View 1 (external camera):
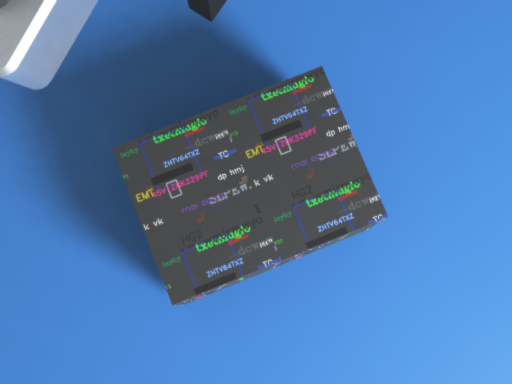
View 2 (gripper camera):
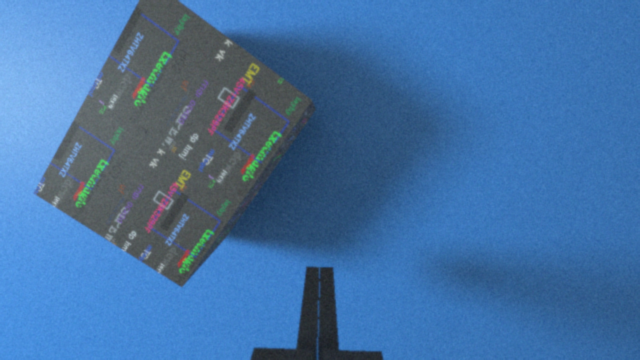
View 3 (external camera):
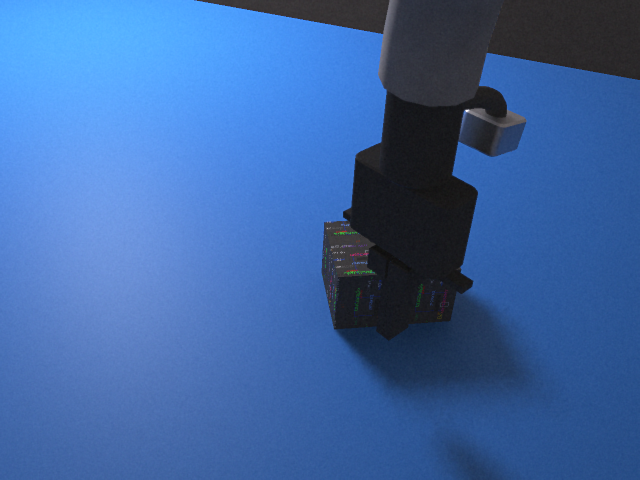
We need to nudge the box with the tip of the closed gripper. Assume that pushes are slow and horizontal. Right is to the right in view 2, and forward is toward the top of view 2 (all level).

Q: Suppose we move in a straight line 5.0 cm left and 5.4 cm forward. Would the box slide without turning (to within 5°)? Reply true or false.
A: true

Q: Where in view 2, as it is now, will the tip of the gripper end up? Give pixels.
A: (205, 174)
